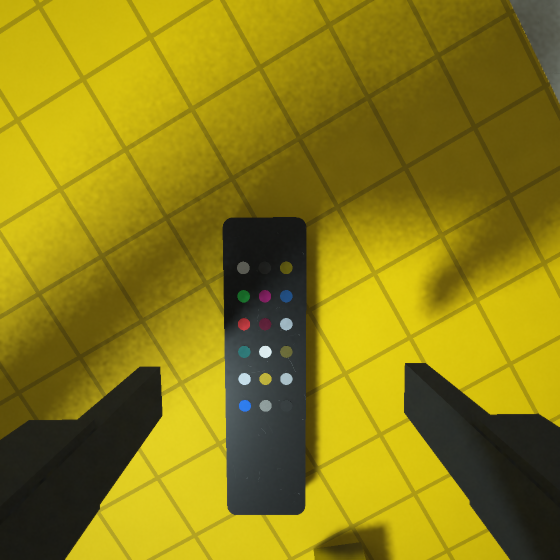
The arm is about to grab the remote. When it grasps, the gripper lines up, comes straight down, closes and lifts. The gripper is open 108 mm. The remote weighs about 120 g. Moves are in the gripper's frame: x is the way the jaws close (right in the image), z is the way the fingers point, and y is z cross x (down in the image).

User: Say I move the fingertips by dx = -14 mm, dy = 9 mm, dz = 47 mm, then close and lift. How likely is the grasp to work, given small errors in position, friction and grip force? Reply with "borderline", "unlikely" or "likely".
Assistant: borderline

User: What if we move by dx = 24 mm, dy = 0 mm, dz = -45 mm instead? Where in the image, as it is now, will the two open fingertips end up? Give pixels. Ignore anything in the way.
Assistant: (189, 446) and (527, 441)

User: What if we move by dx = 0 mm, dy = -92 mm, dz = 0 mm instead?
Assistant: (151, 178) and (408, 175)

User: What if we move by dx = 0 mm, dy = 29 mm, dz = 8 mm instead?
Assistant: (169, 442) and (397, 440)

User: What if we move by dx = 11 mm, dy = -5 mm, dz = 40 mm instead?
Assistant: (204, 353) and (398, 350)
